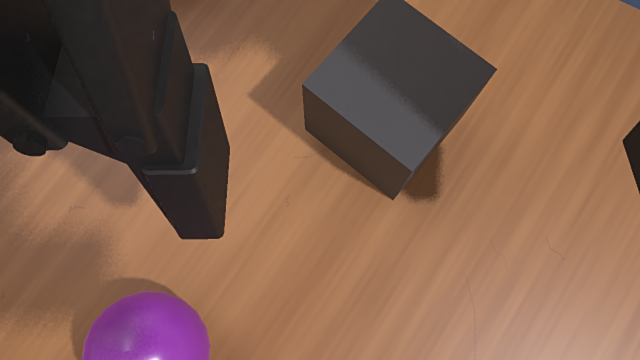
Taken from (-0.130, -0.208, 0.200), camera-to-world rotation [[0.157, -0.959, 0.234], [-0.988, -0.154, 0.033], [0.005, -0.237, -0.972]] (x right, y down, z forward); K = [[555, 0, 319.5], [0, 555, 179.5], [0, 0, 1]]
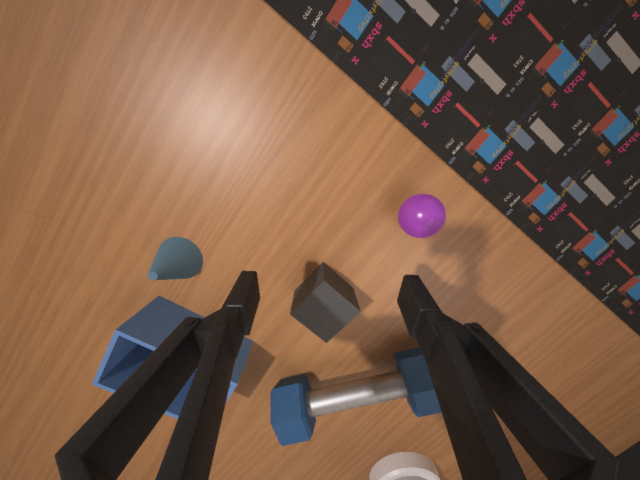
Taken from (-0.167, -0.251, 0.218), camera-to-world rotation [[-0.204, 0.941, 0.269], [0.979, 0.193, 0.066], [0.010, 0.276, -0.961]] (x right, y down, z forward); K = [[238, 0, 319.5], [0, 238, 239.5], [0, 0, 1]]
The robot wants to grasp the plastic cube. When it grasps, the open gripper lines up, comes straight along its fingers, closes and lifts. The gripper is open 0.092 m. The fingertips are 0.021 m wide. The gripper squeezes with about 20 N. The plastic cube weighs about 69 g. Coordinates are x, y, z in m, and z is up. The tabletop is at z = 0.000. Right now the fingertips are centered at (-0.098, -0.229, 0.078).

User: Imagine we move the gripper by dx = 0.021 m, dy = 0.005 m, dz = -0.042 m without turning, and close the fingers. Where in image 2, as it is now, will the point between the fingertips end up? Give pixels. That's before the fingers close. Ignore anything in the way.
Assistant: (327, 287)

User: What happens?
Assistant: It slips out as the fingers close.
